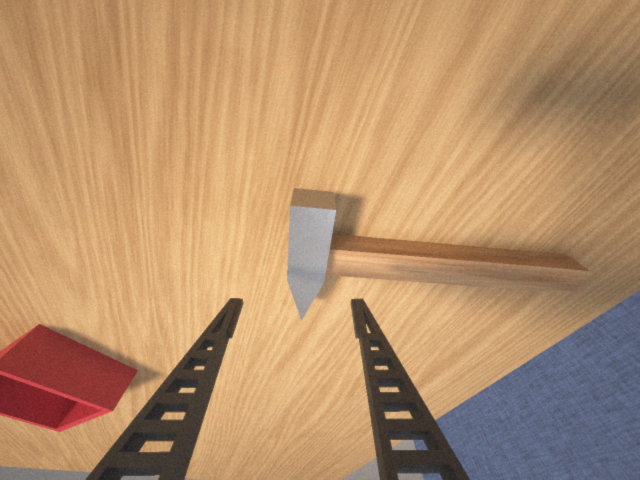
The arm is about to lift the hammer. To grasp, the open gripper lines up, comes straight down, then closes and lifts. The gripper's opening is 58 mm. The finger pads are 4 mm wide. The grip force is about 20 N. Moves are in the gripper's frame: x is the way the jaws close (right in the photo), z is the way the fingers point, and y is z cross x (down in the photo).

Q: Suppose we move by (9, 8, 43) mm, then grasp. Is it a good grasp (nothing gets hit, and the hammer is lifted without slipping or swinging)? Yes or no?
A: No

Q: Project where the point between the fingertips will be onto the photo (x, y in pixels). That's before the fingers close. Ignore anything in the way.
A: (314, 261)

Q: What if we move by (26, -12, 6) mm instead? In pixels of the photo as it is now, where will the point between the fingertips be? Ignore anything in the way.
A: (344, 276)

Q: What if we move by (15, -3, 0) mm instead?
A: (324, 296)

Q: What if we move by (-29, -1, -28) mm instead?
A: (227, 348)
